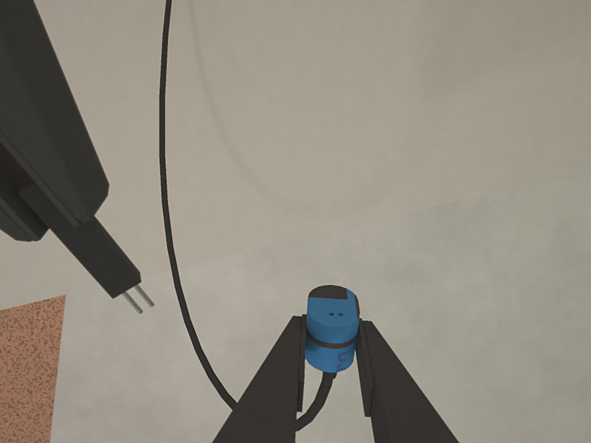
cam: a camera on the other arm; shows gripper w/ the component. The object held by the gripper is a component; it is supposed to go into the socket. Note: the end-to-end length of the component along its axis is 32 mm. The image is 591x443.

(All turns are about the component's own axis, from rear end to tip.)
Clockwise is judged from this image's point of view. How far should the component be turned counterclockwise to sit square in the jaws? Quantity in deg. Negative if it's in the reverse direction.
-24
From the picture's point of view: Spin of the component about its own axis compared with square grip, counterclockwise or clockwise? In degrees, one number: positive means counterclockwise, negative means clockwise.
24
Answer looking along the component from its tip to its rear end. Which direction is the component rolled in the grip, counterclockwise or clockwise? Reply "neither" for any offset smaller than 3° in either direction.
clockwise
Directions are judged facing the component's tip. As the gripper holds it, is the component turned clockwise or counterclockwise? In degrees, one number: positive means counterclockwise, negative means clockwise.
-24
